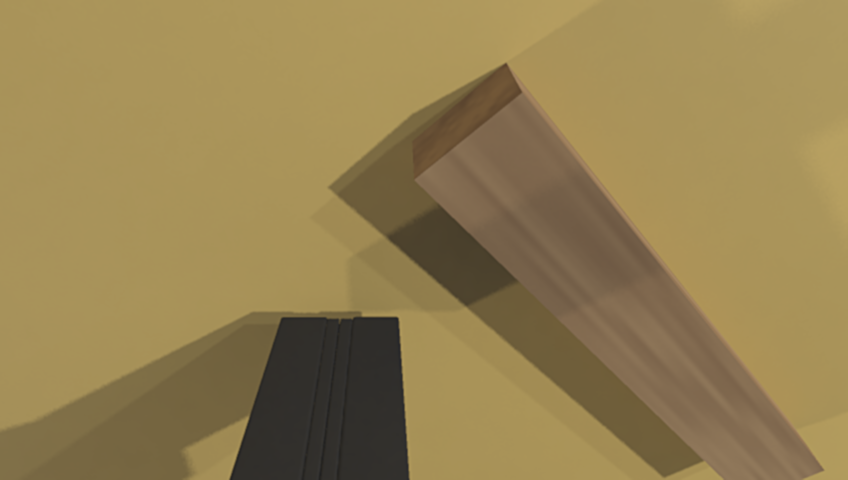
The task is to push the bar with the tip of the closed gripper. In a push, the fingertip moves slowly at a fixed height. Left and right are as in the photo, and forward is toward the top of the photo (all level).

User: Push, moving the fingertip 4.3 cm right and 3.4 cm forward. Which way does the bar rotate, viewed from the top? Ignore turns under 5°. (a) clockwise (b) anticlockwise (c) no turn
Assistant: a

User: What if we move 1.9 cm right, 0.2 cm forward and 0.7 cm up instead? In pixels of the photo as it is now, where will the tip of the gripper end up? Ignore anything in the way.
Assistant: (436, 356)
